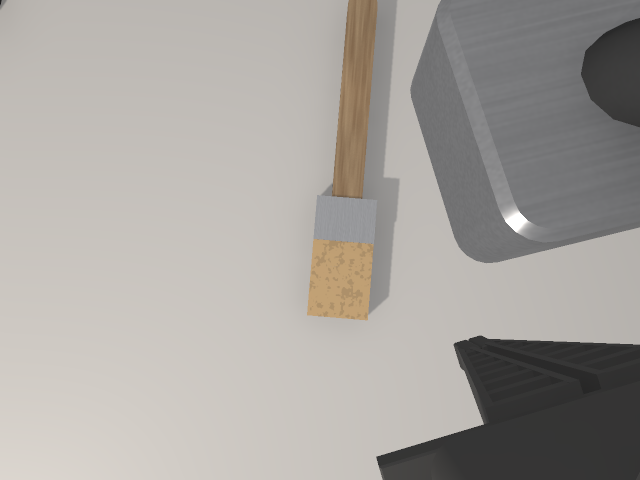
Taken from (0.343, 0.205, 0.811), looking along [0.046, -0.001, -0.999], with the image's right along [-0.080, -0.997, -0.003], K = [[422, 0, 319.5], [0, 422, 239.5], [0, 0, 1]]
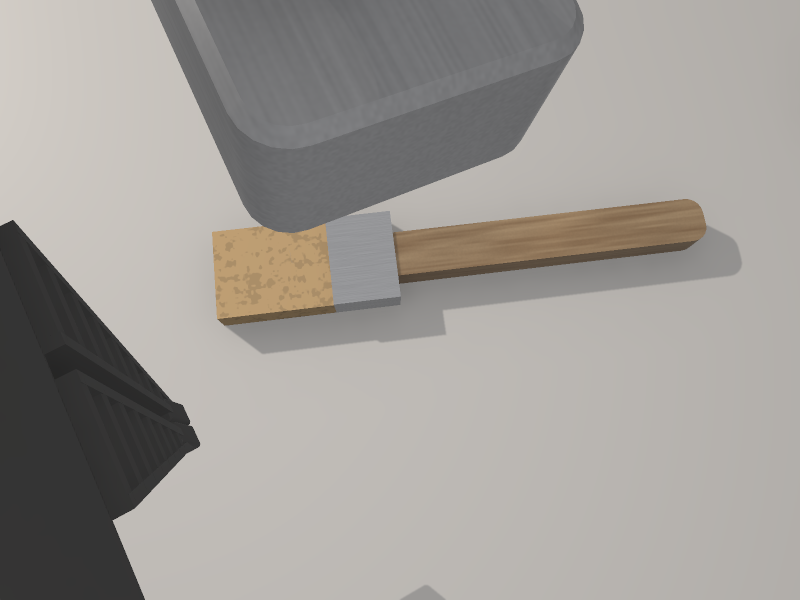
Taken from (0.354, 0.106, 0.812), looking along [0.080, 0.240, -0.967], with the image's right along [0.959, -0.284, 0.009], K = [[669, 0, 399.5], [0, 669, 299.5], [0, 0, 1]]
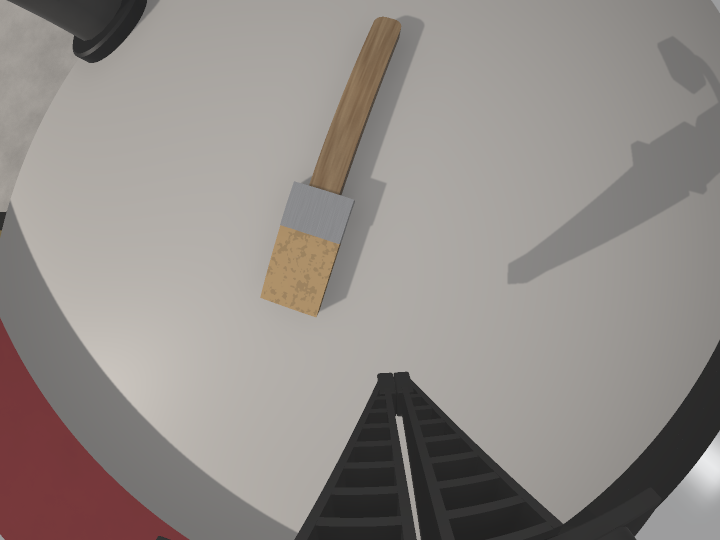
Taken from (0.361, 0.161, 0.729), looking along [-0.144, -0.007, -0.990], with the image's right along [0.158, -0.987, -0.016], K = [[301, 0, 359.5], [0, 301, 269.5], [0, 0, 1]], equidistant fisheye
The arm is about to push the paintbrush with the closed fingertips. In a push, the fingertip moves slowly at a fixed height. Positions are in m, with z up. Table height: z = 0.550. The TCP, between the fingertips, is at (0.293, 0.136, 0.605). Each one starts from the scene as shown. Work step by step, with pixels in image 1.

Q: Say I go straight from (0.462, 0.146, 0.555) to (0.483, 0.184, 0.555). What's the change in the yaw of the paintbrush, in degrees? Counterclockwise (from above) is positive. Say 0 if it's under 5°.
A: Center of mass: (348, 181)
Path: (400, 59) to (337, 31)
Looking along the push, its line passes 0.083 m right of the center of mass.
Pushing on the right turns it counterclockwise.
Answer: 14

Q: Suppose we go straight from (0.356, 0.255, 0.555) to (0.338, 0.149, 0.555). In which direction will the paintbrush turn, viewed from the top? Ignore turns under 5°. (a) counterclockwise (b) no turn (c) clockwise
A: Center of mass: (348, 181)
Path: (237, 244) to (413, 259)
Looking along the push, its line passes 0.044 m right of the center of mass.
Pushing on the right turns it counterclockwise.
Answer: a

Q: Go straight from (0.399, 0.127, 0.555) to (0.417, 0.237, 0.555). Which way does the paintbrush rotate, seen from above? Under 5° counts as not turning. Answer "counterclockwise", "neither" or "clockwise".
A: Center of mass: (348, 181)
Path: (439, 157) to (259, 142)
Looking along the push, its line passes 0.020 m right of the center of mass.
Pushing on the right turns it counterclockwise.
Answer: counterclockwise

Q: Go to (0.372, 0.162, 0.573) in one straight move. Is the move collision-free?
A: Path of the gripper's tip: (471, 351) to (392, 201)
Height above the table: 0.055 m to 0.023 m
Nothing is in the way.
Answer: Yes

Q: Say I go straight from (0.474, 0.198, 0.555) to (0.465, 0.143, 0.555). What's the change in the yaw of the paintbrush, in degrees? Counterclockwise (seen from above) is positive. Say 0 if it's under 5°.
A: Center of mass: (348, 181)
Path: (315, 47) to (404, 55)
Looking along the push, its line passes 0.082 m left of the center of mass.
Pushing on the left turns it clockwise.
Answer: -22

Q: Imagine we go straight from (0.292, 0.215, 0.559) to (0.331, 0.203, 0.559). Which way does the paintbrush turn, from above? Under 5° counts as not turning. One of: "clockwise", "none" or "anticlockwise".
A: Center of mass: (348, 181)
Path: (310, 346) to (325, 279)
The line of the push goes through the center of mass.
That leaves almost no lever to turn it.
Answer: none
